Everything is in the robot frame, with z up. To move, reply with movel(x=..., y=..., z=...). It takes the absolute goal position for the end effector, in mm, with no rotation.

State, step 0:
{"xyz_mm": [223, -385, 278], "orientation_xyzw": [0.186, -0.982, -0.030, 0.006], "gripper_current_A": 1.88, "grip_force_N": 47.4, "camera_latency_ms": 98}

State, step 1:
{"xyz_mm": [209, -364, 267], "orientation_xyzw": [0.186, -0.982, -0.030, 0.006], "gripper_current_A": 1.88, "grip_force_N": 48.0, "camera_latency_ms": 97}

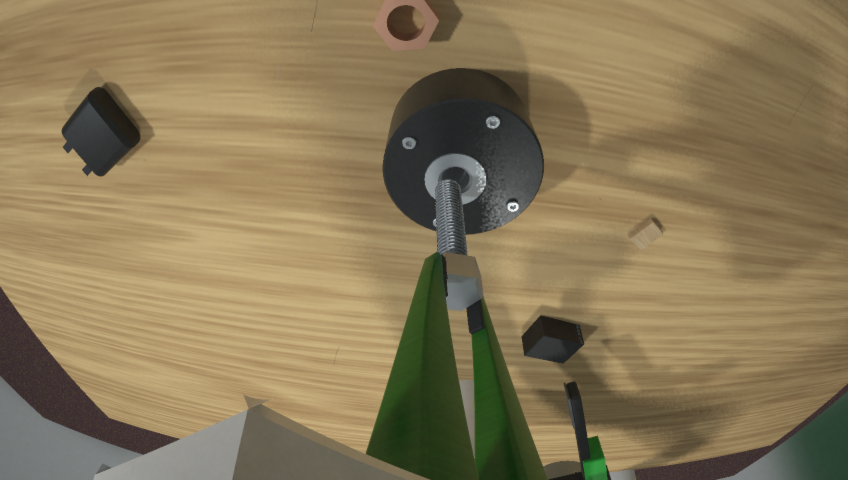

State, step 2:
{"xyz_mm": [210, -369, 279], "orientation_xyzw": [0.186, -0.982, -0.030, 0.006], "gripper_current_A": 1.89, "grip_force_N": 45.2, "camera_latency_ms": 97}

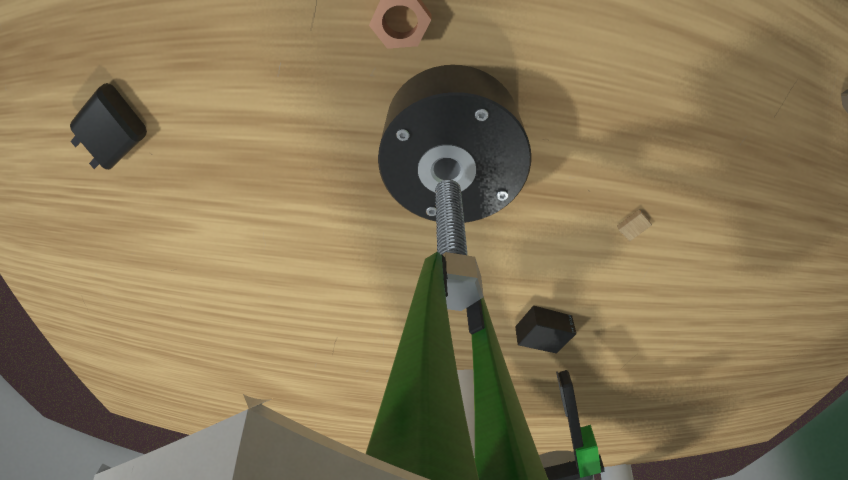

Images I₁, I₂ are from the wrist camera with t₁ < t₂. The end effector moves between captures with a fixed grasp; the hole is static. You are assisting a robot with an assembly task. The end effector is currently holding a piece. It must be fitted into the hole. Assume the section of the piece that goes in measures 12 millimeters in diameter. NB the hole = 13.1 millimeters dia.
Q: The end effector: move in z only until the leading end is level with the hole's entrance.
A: movel(x=210, y=-369, z=263)
